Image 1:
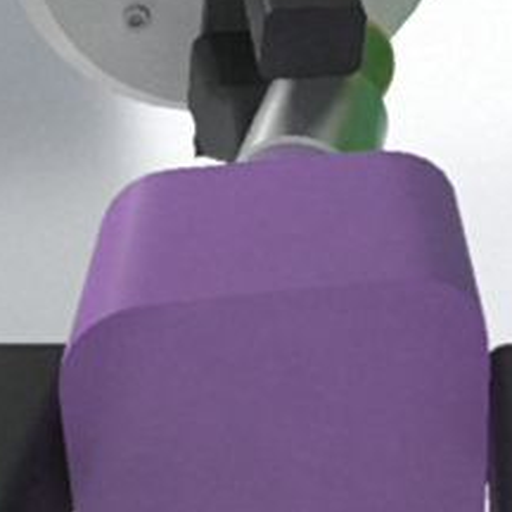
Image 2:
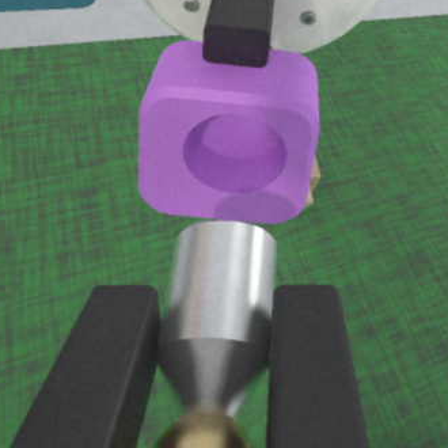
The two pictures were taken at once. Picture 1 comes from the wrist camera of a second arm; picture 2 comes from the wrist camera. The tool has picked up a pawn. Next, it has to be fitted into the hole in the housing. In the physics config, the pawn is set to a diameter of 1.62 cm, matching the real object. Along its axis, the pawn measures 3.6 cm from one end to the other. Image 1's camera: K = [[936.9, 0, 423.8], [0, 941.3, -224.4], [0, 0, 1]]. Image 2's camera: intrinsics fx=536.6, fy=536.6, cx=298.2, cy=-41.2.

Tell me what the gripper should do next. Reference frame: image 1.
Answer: Tilt the pawn's rear end 13.2° left, pivoting on its leading end. Move the pawn 3.5 mm left. Then slide it straight in.
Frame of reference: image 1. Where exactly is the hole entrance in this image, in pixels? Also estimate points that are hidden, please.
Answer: x=259, y=317
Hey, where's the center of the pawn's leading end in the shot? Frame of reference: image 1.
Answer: x=297, y=204
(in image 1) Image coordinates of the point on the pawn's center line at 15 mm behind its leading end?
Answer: x=324, y=121
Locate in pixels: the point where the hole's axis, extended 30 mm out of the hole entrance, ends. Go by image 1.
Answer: x=269, y=119
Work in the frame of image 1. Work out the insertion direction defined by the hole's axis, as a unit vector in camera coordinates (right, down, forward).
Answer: [0.13, 0.26, -0.96]
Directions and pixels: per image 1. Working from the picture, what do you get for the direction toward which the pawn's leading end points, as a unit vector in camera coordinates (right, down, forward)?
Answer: [-0.10, 0.24, -0.97]
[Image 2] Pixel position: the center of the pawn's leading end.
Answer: x=227, y=242
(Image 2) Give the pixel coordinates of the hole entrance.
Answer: x=234, y=154
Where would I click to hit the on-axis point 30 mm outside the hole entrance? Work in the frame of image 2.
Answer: x=210, y=322
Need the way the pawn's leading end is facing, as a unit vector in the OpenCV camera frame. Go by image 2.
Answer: [0.01, -0.61, 0.79]
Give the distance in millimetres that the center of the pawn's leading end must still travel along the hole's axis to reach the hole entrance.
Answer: 15.4 mm
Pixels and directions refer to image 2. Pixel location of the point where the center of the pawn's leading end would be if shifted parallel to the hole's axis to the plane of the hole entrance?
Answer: x=237, y=169
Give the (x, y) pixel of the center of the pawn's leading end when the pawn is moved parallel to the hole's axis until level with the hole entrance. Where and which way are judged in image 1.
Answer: x=297, y=319
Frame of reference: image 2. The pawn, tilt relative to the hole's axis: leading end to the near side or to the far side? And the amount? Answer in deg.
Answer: Near side, 13.1°
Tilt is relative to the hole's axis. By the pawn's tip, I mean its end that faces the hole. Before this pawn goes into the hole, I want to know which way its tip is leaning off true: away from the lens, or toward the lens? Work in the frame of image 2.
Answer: Toward the lens
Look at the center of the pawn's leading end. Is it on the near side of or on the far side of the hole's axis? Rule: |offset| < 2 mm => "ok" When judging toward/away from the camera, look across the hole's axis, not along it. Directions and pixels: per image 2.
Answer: Far side
